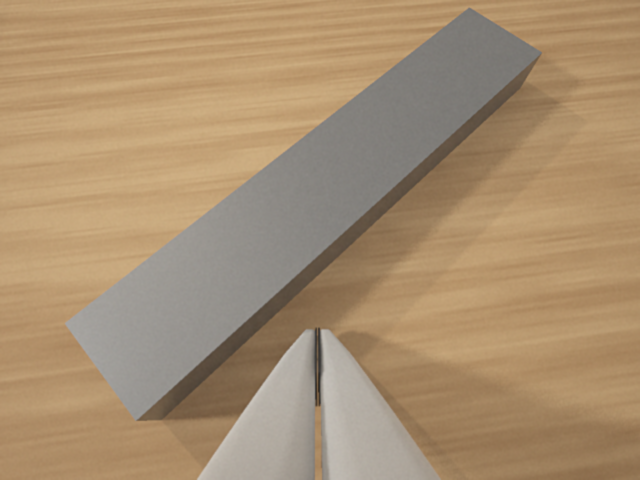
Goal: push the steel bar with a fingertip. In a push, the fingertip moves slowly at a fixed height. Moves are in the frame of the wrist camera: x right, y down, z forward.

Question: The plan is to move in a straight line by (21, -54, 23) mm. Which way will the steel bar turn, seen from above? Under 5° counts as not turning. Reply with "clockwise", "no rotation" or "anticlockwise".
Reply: no rotation

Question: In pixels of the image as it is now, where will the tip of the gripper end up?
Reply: (371, 187)

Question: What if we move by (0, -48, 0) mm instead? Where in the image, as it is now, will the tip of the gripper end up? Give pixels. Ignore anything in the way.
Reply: (317, 194)
